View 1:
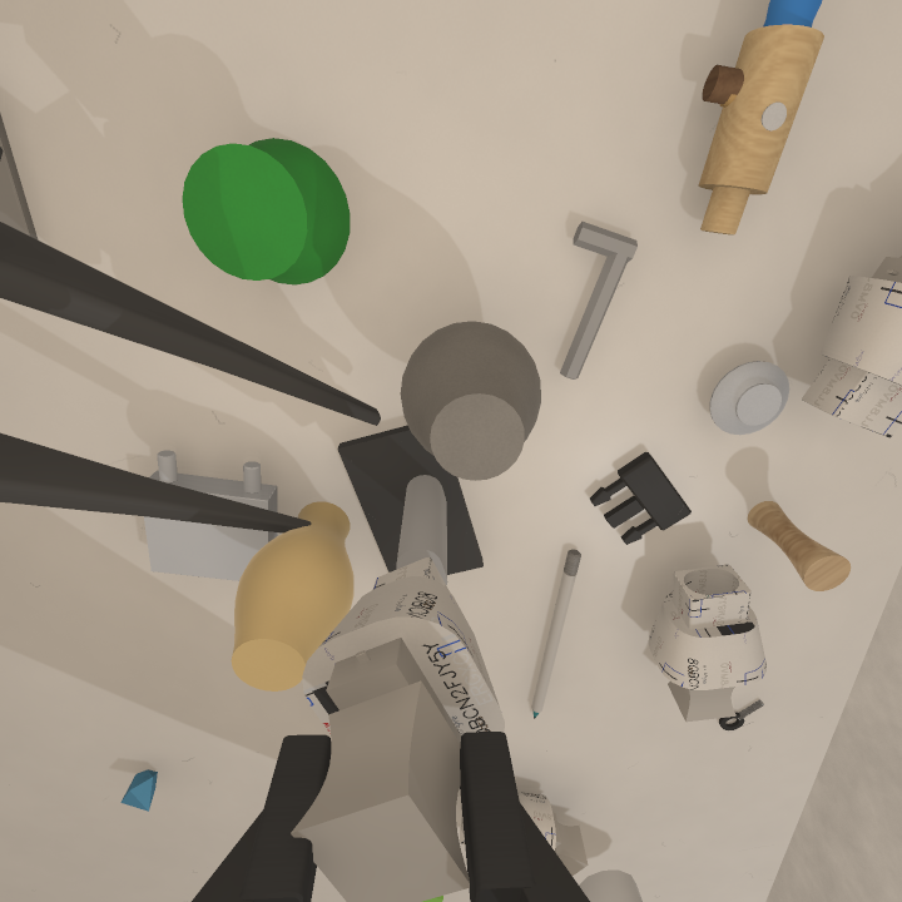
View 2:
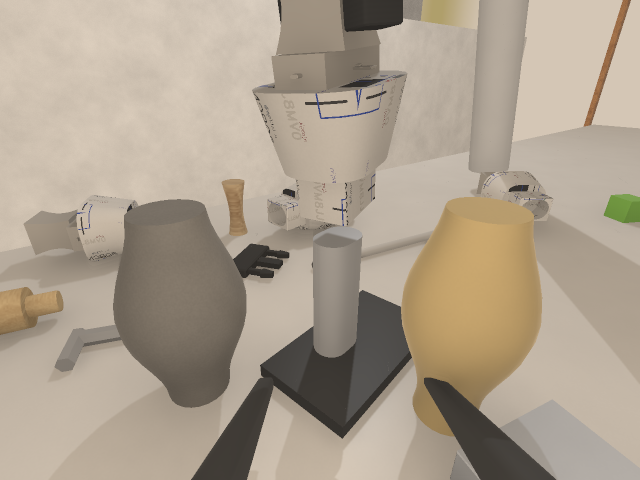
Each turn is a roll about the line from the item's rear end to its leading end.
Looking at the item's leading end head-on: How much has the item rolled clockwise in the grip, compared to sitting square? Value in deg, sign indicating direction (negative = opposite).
29

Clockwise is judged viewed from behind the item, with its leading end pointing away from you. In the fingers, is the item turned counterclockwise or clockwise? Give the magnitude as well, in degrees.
counterclockwise, 29°
